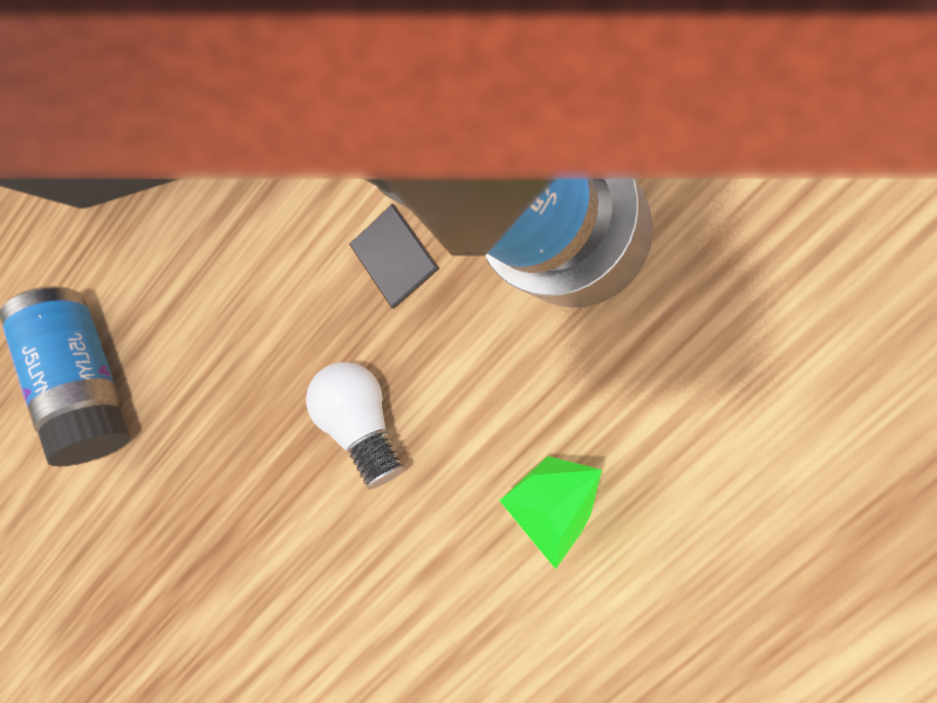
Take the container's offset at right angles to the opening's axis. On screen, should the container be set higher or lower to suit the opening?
higher
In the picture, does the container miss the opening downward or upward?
It misses downward in the picture.
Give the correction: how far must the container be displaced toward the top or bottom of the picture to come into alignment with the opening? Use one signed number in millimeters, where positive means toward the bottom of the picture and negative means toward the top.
-3.8 mm
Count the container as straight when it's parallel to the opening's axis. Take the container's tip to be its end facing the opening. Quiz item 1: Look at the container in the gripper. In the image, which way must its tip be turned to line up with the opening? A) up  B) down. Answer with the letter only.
A
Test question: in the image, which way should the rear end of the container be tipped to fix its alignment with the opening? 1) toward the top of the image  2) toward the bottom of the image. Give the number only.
2
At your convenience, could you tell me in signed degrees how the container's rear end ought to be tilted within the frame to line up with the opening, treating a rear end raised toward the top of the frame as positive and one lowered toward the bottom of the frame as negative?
-6°
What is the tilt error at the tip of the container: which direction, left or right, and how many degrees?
Right, 9°
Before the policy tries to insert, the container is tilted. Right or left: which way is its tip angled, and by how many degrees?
Right, 9 degrees
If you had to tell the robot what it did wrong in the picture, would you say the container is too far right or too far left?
I'd say it's too far right.
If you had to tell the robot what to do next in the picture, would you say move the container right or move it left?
I'd say move it left.
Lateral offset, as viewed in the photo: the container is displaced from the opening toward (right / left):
Right
